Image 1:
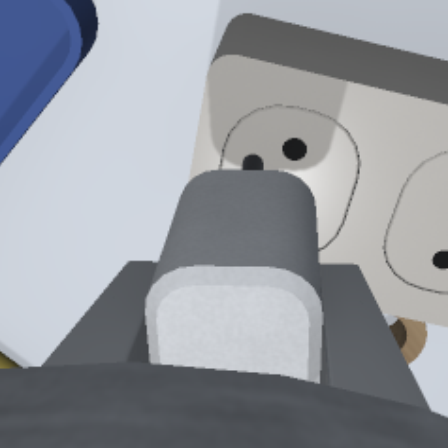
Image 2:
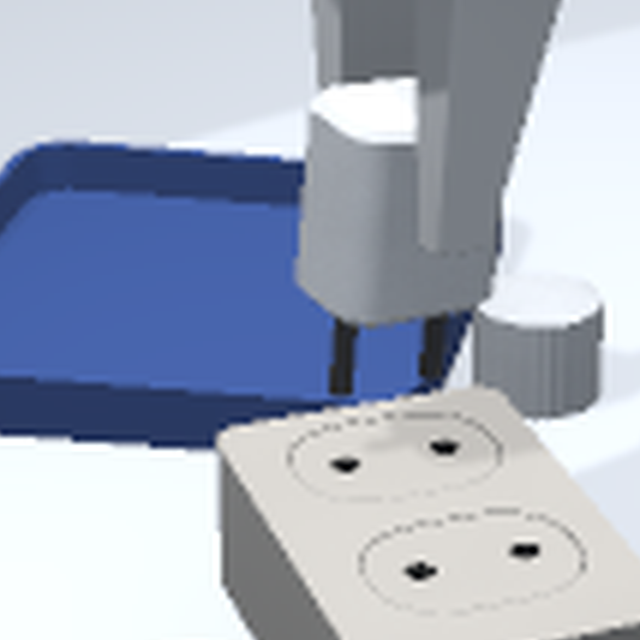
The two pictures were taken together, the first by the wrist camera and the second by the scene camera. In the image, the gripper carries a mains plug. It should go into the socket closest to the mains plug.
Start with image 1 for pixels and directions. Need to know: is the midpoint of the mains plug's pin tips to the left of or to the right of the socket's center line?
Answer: Left
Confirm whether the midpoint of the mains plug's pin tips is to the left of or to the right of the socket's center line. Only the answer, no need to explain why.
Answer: Left
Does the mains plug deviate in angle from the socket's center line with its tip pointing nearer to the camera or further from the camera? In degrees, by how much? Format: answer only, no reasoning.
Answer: Further, 5°
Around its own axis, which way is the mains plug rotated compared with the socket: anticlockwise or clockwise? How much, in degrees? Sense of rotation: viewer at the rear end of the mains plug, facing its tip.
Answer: Anticlockwise, 12°
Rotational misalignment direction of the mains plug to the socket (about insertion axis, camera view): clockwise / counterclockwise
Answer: counterclockwise
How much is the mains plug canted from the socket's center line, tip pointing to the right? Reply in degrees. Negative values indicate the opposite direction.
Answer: -2
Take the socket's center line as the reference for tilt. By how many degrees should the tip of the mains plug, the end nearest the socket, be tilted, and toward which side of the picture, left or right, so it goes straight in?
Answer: 2° to the right
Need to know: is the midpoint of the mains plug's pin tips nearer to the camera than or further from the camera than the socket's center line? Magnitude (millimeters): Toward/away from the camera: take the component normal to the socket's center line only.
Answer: Nearer, 1 mm
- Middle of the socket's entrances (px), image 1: (285, 186)
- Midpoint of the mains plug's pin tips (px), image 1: (253, 205)
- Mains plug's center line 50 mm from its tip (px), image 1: (237, 347)
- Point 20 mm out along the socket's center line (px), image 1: (279, 233)
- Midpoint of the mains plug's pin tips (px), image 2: (385, 385)
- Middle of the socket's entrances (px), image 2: (395, 456)
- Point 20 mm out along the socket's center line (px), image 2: (394, 358)
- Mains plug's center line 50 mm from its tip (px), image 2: (409, 134)
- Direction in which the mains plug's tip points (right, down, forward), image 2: [-0.16, 0.91, 0.39]
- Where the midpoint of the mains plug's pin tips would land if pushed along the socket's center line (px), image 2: (385, 440)
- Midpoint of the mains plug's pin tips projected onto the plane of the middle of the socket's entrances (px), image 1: (258, 179)
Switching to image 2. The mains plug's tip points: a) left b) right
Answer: a
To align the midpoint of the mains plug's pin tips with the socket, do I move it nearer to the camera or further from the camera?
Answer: Nearer
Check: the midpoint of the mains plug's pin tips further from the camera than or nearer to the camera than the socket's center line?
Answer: Further
